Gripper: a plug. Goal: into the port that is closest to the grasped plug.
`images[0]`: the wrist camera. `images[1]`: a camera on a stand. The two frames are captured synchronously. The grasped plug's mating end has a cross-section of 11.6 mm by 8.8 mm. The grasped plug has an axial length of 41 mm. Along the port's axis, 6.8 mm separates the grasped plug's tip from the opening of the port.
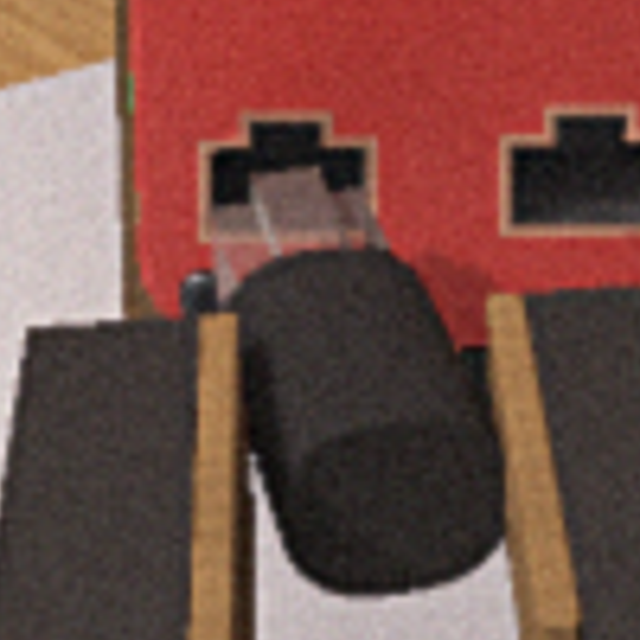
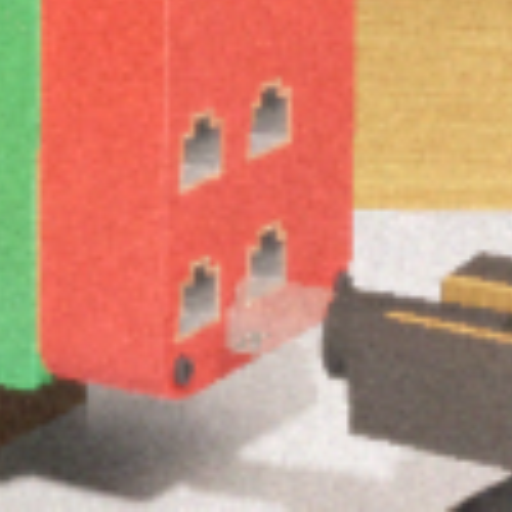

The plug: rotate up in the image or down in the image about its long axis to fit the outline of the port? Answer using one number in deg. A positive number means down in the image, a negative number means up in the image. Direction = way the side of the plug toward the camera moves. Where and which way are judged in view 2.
-4
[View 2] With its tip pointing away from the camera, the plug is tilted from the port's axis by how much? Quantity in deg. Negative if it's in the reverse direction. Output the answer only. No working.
-7
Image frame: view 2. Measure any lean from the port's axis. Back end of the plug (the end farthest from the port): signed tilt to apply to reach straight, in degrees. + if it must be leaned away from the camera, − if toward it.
-7°
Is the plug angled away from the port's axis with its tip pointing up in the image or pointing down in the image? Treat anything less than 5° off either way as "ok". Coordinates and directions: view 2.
ok
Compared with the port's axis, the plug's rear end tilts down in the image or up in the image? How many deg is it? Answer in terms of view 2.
Up, 2°
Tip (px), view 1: (289, 237)
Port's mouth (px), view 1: (287, 190)
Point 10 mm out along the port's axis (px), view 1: (292, 245)
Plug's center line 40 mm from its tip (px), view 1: (394, 501)
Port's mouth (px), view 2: (198, 302)
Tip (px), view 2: (239, 316)
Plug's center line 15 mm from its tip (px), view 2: (335, 332)
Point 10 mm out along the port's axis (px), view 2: (259, 314)
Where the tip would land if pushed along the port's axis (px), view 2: (198, 308)
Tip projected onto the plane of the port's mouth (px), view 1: (285, 200)
